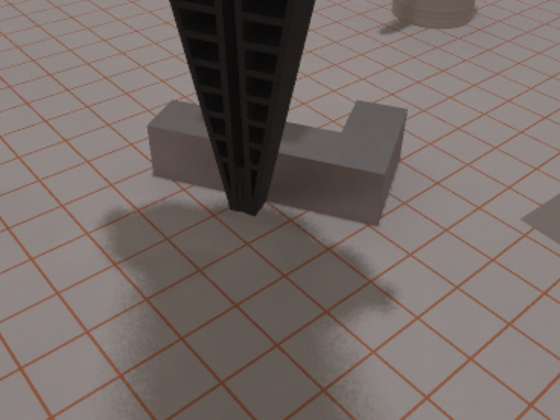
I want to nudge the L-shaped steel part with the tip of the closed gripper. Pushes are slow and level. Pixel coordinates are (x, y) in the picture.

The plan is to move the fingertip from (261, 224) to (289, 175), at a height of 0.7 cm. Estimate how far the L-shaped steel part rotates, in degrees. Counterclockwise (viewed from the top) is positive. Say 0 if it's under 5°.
0
